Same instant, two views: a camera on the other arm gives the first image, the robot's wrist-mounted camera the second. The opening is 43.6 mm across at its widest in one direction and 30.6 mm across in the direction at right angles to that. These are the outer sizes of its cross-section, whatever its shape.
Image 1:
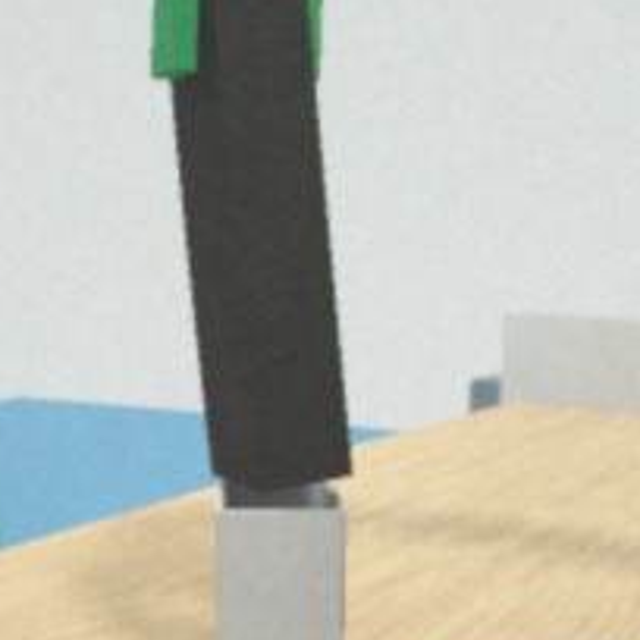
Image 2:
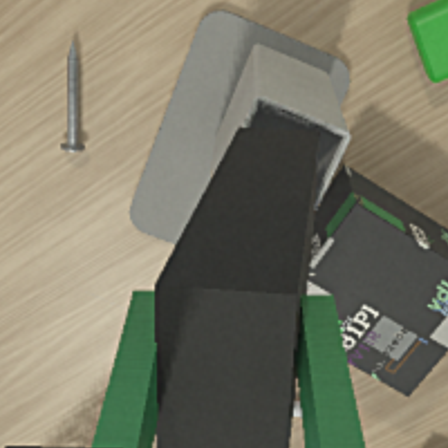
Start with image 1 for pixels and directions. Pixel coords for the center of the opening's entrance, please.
(277, 492)

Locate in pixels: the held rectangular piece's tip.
(279, 475)

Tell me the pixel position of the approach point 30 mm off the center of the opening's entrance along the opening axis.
(278, 387)

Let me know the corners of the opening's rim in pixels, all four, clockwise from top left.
(224, 477), (324, 477), (338, 508), (224, 509)

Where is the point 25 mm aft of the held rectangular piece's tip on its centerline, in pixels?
(270, 388)

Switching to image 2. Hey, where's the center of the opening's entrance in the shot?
(276, 178)

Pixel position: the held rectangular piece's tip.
(276, 187)

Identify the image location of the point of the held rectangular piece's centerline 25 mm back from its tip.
(270, 209)

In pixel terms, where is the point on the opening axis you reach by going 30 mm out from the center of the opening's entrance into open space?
(278, 209)

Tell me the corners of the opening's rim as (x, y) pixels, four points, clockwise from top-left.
(260, 103), (343, 137), (291, 247), (211, 216)

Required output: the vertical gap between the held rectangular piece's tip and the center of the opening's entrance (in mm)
5

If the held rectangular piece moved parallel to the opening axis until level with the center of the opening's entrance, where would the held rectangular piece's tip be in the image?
(276, 182)

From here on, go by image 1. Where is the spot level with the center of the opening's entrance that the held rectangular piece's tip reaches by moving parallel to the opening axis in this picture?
(279, 493)

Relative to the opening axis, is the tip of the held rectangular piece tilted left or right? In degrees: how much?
7° right

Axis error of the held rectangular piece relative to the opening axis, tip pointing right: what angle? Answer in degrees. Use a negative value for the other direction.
7

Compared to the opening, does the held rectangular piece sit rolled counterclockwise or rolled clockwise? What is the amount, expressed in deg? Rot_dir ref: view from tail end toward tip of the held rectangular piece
21° counterclockwise

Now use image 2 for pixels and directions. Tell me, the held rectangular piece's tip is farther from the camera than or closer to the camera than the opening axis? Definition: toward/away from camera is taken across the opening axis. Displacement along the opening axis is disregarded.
farther

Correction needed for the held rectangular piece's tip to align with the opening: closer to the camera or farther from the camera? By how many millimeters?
2 mm closer
